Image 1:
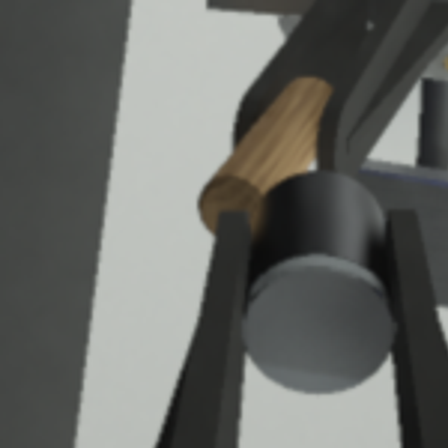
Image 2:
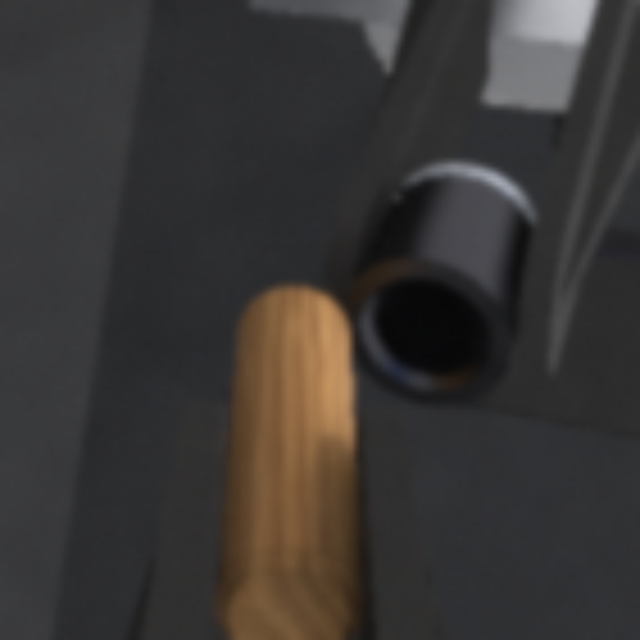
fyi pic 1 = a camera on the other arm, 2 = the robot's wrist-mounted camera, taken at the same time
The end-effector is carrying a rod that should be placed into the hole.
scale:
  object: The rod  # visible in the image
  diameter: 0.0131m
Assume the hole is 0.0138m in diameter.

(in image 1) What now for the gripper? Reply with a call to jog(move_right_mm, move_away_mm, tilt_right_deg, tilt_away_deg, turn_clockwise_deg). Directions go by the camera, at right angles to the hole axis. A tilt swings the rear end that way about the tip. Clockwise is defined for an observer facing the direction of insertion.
jog(14.3, -3.3, -17, -3, 0)
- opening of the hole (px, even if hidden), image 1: x=317, y=228
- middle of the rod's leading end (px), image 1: x=230, y=214
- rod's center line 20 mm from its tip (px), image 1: x=269, y=162
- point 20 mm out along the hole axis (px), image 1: x=317, y=162
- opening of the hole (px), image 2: x=425, y=333
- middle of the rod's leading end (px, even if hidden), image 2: x=293, y=331
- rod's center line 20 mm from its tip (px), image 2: x=291, y=429
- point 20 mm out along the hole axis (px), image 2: x=386, y=437
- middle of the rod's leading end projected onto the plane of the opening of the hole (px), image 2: x=310, y=298
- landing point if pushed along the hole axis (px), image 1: x=227, y=240
